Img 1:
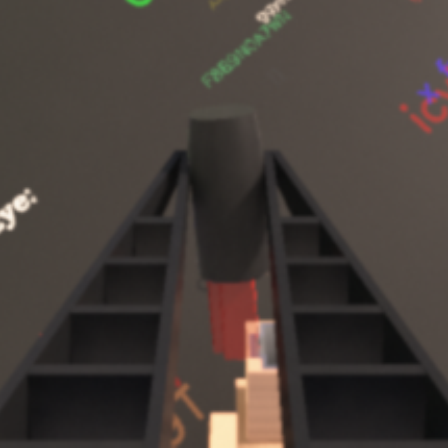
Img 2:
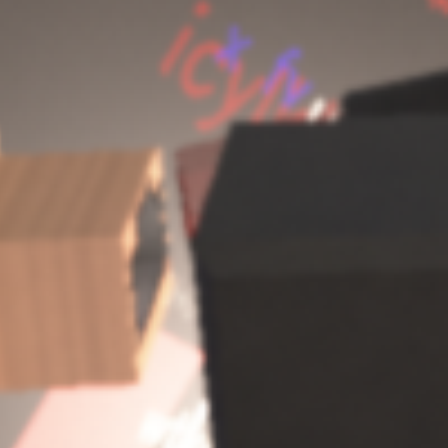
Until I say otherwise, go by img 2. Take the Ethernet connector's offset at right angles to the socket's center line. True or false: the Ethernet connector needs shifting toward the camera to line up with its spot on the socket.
False
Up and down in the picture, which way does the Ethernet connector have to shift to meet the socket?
Down
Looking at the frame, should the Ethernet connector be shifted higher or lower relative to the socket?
Lower
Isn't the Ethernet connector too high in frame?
Yes
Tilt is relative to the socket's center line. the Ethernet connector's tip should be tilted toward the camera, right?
no
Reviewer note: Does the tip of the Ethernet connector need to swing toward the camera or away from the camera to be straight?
The tip needs to swing 8° away from the camera.
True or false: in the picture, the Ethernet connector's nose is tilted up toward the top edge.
False
